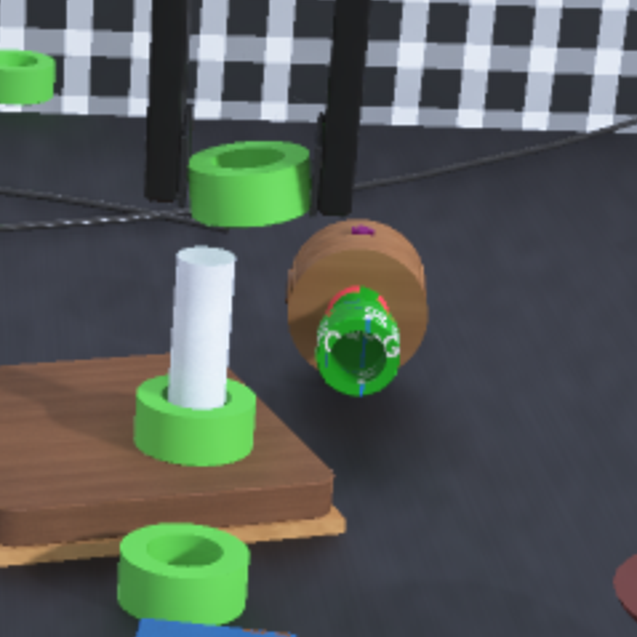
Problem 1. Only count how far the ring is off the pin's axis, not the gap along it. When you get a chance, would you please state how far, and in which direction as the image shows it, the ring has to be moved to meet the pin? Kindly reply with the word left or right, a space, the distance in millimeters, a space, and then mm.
left 10.1 mm
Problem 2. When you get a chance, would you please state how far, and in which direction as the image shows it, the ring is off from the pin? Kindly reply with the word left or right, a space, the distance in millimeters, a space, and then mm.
right 10.1 mm
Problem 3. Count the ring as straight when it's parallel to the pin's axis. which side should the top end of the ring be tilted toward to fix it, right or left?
right
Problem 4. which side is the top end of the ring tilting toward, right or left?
left
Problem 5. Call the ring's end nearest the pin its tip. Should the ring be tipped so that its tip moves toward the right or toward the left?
Its tip should move toward the left.
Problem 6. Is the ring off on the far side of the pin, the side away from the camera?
Yes
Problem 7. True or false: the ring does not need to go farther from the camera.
True
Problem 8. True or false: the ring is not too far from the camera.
False
